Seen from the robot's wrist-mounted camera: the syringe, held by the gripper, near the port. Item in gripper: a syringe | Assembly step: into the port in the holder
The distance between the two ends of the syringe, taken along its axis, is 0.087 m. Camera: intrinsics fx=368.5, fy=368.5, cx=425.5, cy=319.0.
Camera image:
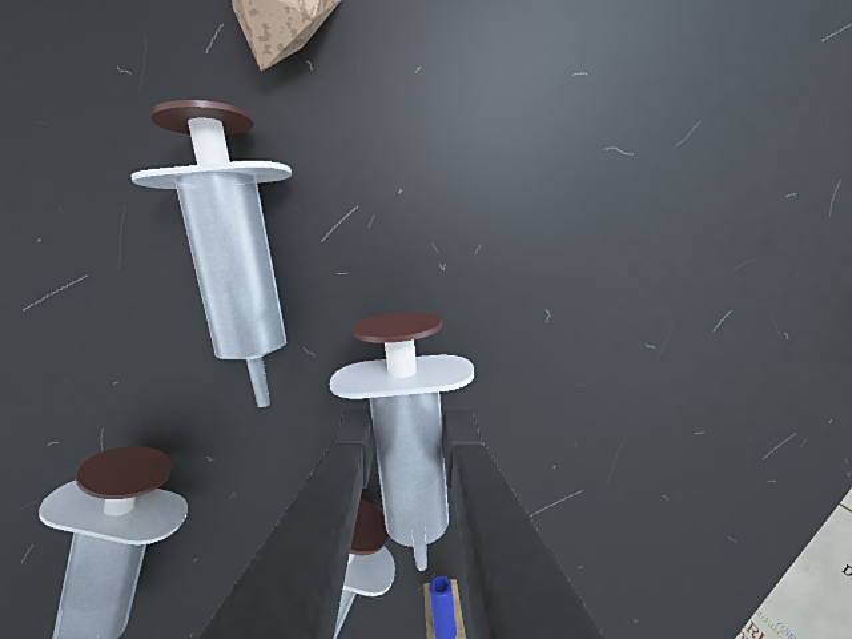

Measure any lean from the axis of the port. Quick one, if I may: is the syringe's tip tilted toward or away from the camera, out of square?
Away
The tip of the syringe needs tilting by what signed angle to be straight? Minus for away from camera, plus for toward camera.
+3°
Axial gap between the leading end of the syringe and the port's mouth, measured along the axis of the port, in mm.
11 mm
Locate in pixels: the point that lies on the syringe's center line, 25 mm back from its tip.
(415, 505)
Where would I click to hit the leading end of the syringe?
(421, 565)
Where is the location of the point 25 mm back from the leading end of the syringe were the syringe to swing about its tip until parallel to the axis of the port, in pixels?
(414, 502)
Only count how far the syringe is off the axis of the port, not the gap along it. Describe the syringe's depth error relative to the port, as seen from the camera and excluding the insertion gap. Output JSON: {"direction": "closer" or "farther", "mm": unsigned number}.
{"direction": "closer", "mm": 1}
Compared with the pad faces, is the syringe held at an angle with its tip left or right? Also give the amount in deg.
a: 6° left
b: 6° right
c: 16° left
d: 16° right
b
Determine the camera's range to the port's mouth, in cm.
16.2 cm
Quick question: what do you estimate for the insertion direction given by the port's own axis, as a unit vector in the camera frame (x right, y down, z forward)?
[0.10, 0.97, 0.21]
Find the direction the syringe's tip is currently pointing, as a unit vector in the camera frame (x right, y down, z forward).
[0.08, 0.96, 0.27]
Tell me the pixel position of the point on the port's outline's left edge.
(432, 586)
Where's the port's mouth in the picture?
(440, 585)
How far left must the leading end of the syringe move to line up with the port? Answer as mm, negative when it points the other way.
-6
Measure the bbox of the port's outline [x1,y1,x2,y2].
[432, 578, 448, 592]
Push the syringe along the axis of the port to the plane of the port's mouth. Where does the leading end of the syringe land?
(425, 591)
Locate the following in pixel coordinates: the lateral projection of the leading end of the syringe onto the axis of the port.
(437, 559)
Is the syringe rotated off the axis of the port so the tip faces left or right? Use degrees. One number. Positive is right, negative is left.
-1
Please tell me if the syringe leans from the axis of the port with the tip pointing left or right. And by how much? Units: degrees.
1° left
